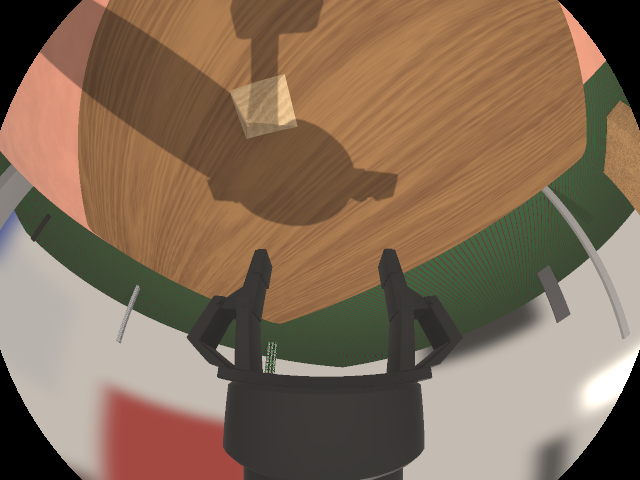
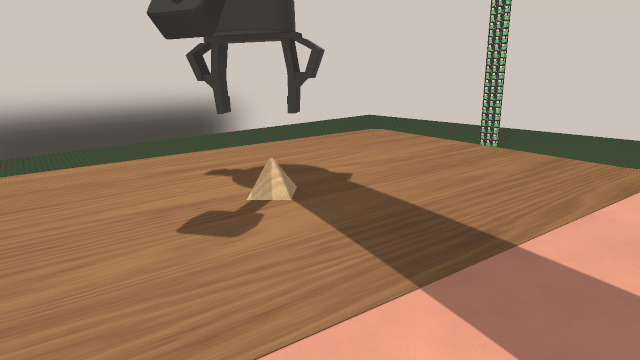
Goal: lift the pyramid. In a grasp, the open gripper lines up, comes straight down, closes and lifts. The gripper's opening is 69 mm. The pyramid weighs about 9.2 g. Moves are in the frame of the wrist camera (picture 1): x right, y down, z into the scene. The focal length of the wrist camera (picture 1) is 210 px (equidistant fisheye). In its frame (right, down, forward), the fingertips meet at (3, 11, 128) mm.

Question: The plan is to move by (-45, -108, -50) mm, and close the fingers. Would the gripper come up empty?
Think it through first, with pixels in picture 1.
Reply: Open fingertips: (188, 74) and (305, 50)
Their height above the table: 15 mm
Way in: clear.
Between the pads: nothing. They close 15 mm to the side of it.
Answer: Yes

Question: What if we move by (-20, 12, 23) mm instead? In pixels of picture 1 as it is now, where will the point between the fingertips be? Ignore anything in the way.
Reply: (297, 272)

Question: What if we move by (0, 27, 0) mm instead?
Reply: (325, 301)

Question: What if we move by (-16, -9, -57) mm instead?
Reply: (281, 245)

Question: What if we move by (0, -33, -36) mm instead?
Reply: (327, 190)

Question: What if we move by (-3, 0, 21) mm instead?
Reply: (320, 256)

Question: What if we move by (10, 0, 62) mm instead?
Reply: (334, 252)

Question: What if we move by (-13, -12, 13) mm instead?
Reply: (305, 239)
